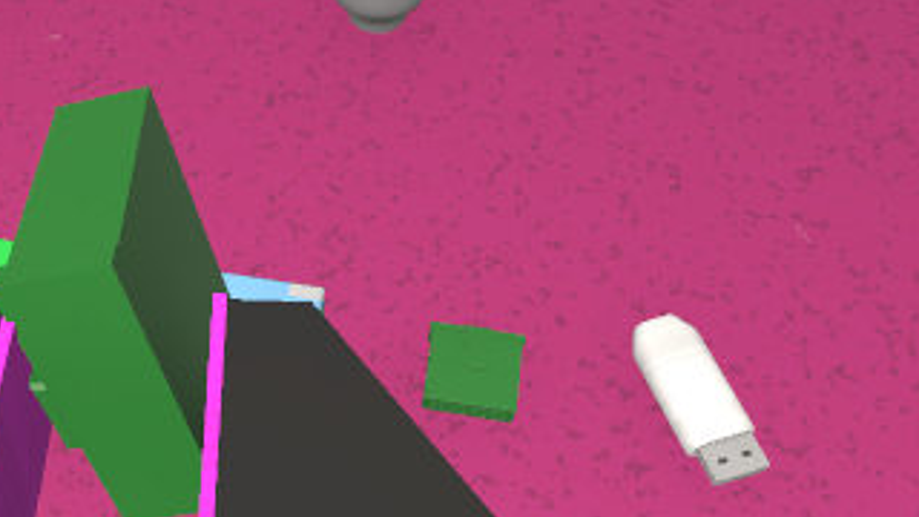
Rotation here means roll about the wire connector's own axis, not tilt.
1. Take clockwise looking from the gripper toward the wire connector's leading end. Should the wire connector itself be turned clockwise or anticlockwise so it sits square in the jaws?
clockwise
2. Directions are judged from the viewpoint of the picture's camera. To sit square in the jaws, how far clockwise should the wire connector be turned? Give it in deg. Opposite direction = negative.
17
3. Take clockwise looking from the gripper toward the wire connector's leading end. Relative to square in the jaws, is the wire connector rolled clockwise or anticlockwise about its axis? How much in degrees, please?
anticlockwise, 17°
